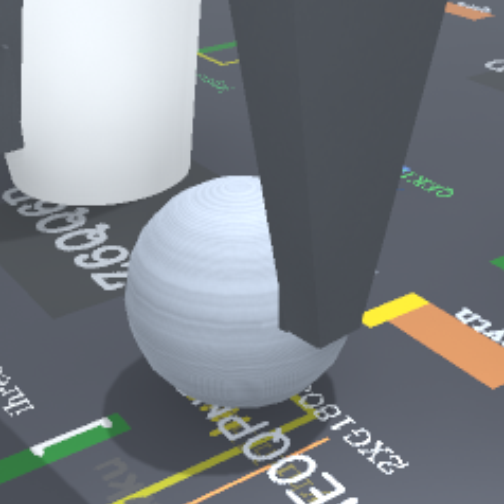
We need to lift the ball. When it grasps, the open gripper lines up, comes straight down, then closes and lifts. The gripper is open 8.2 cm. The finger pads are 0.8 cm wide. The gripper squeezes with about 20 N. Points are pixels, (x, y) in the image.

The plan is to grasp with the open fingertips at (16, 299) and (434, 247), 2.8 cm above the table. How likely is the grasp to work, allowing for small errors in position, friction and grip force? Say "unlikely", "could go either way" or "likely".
could go either way
